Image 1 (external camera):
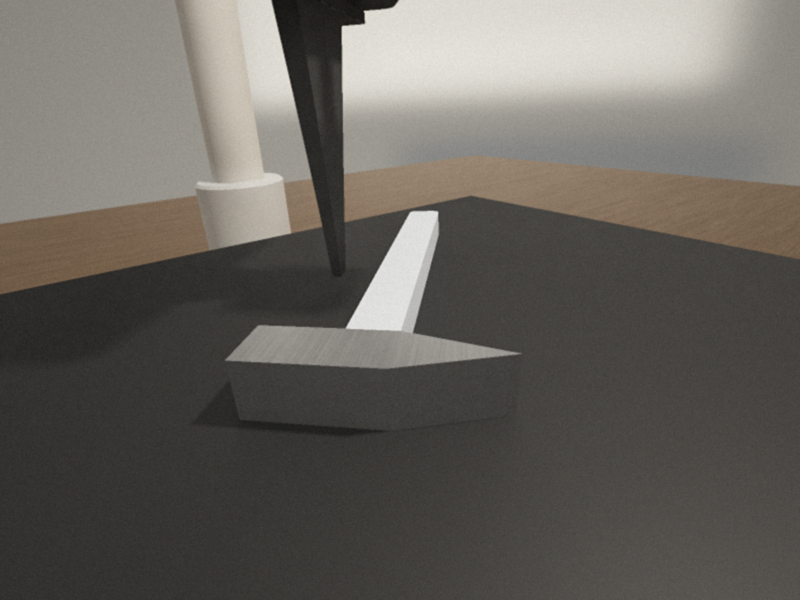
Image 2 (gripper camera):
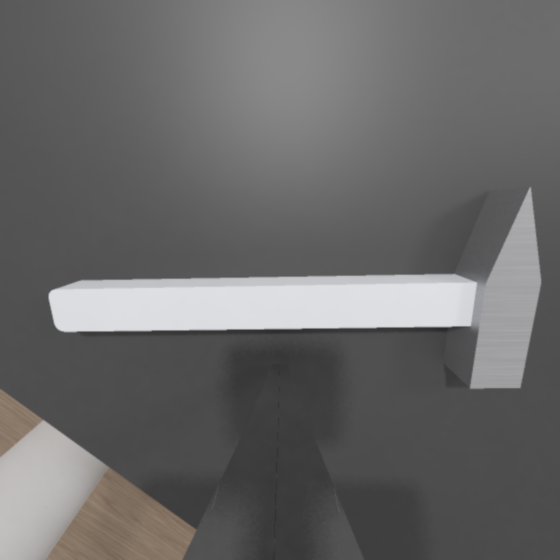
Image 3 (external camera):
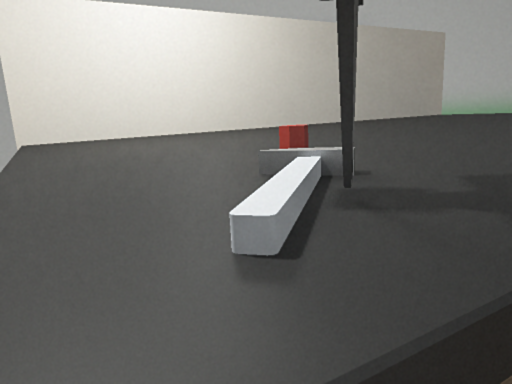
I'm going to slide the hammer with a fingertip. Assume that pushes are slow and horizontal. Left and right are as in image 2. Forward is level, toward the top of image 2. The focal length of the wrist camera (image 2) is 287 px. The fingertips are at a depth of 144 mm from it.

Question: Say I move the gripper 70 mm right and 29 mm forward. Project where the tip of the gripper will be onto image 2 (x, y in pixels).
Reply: (427, 313)

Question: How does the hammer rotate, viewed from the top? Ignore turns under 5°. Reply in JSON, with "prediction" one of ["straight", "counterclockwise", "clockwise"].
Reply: {"prediction": "clockwise"}
